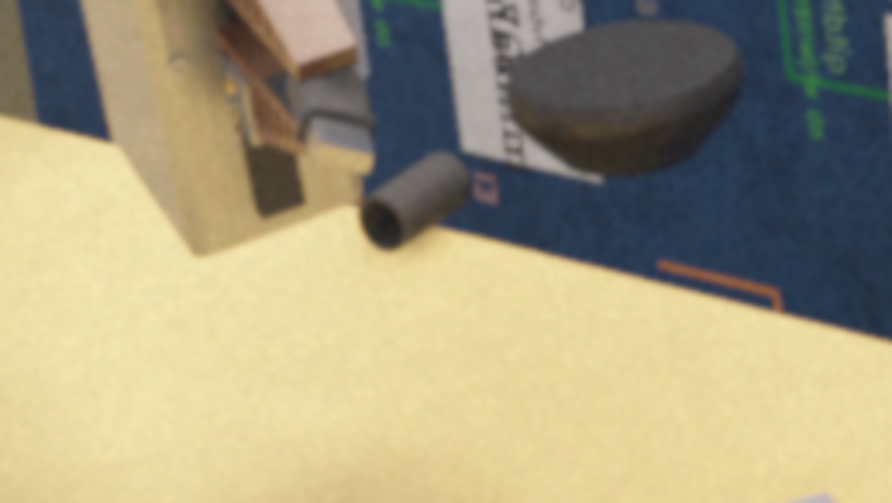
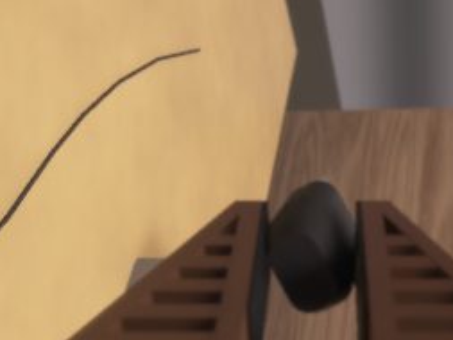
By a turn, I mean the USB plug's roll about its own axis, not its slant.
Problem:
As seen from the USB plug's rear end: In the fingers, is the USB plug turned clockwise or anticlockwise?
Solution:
anticlockwise
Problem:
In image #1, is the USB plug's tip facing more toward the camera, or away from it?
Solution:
toward
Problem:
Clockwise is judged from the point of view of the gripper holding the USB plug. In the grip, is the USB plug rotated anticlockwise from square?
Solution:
yes
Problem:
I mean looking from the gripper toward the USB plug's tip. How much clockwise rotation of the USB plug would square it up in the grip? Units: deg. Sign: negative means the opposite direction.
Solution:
28.2
